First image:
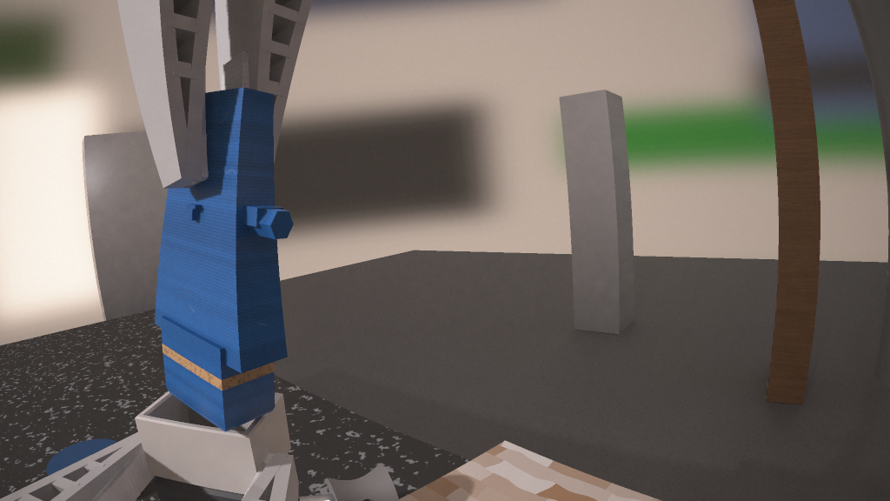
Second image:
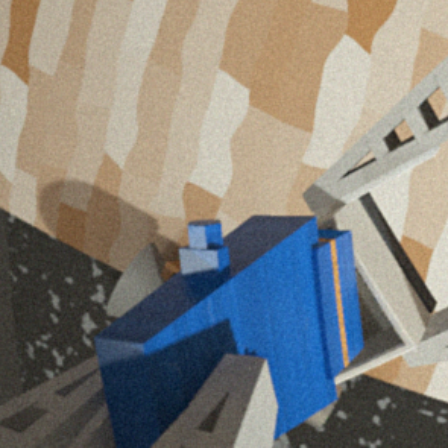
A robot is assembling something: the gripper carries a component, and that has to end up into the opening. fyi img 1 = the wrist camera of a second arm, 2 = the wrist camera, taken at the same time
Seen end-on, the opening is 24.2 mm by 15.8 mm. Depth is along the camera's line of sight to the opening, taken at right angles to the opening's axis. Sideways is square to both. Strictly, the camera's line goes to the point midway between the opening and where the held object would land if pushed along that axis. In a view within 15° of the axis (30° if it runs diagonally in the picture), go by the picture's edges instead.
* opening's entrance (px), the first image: (209, 405)
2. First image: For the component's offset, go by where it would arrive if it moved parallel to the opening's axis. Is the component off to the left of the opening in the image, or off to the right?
It's off to the right.
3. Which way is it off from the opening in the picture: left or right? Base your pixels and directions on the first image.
Right
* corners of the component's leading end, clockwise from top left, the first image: (169, 392), (213, 377), (272, 411), (225, 432)
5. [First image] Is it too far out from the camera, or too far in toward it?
Too far in toward the camera, 4 mm.
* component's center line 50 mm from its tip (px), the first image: (220, 150)
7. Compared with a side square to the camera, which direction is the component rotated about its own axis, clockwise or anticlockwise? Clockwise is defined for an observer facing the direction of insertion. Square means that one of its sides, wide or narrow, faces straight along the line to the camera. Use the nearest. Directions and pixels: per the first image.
anticlockwise
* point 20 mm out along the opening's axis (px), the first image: (194, 316)
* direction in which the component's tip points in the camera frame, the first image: [-0.11, 0.98, 0.14]
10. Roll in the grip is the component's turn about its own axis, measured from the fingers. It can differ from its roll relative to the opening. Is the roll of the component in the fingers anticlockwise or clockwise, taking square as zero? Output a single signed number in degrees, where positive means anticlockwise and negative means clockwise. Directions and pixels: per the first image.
4
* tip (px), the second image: (324, 287)
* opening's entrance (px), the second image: (331, 305)
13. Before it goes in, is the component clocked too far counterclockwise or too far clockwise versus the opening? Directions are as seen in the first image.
clockwise
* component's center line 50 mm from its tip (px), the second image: (179, 389)
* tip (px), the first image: (218, 402)
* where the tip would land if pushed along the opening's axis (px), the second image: (328, 282)
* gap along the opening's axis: 2 mm
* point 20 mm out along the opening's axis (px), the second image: (294, 351)
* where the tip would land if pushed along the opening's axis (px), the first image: (220, 411)
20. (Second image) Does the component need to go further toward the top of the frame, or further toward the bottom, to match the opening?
Further toward the bottom
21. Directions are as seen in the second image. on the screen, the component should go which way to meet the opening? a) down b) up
a
